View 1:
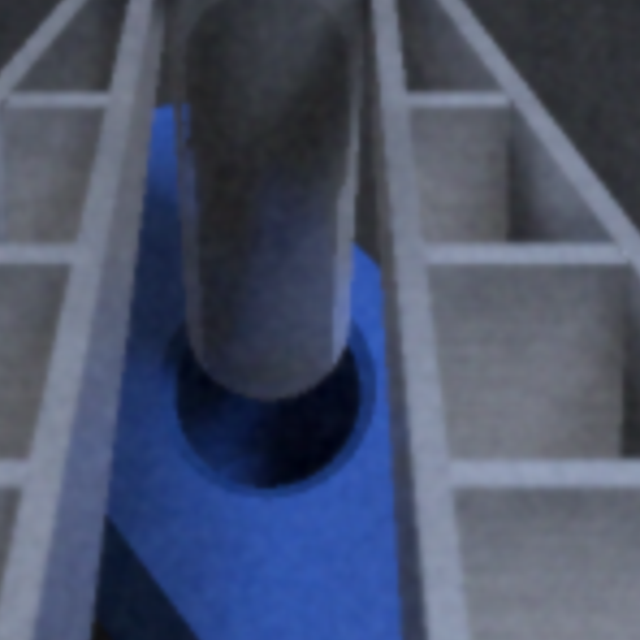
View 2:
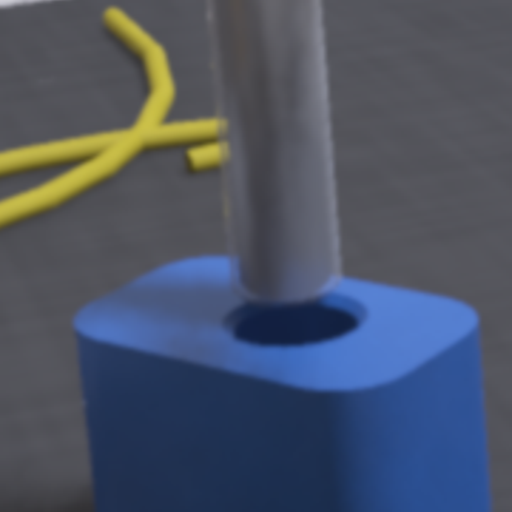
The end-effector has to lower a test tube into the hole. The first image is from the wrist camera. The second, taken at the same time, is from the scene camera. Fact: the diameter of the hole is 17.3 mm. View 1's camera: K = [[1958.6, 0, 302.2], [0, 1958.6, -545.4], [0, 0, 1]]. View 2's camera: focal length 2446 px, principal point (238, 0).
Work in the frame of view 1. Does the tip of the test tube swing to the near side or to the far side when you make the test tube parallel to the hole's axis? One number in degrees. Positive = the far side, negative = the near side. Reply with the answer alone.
0
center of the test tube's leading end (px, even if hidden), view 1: (268, 321)
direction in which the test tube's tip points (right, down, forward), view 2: [0.08, 0.97, 0.25]
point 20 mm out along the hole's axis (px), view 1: (265, 279)
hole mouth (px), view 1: (267, 383)
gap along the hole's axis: 2.8 mm
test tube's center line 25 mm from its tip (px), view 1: (267, 183)
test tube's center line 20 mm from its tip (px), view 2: (275, 150)
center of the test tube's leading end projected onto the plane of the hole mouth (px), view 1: (268, 336)
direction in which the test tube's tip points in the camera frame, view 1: [-0.01, 0.76, 0.65]
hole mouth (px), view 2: (295, 318)
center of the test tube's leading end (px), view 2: (286, 287)
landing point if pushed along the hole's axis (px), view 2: (288, 307)
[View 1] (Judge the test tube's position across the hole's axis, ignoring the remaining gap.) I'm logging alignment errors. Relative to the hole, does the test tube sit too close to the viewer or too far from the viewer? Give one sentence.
It sits too far from the viewer.
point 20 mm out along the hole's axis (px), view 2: (282, 179)
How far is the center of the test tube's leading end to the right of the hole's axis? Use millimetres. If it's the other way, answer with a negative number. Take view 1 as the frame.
0.2
